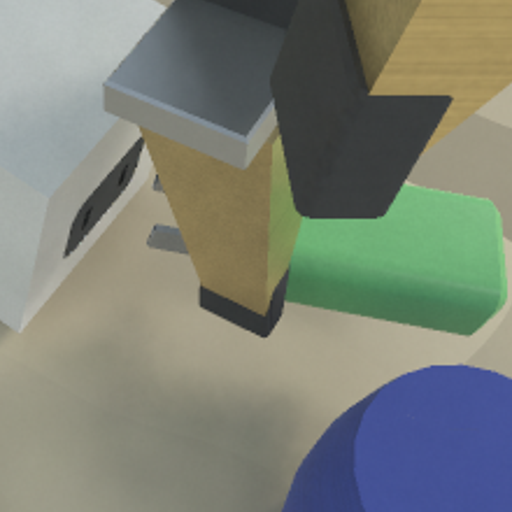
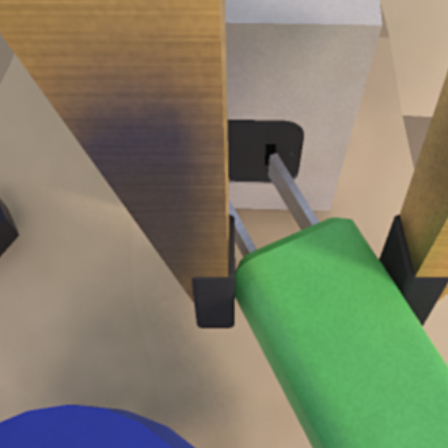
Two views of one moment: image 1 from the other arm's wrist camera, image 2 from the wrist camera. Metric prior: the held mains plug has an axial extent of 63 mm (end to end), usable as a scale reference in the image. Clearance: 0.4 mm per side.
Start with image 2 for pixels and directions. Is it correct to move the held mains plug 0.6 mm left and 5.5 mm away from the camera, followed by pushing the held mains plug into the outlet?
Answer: No. Tilt the held mains plug's back end 28° left, pivoting on its tip. Then make that move, and push it straight in.
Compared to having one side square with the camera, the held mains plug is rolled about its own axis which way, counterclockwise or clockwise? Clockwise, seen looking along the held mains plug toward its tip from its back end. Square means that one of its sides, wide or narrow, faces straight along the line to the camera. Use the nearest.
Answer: clockwise
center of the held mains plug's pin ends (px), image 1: x=152, y=206
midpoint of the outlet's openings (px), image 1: x=104, y=196
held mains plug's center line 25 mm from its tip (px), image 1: x=284, y=231
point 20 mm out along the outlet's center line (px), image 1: x=192, y=254
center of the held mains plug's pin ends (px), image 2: x=242, y=174
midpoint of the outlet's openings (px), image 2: x=240, y=154
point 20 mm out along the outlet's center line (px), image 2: x=237, y=235
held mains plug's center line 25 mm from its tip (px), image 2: x=303, y=279
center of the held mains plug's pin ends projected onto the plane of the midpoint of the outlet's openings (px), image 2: x=244, y=136
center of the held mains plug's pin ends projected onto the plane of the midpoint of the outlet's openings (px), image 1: x=111, y=179
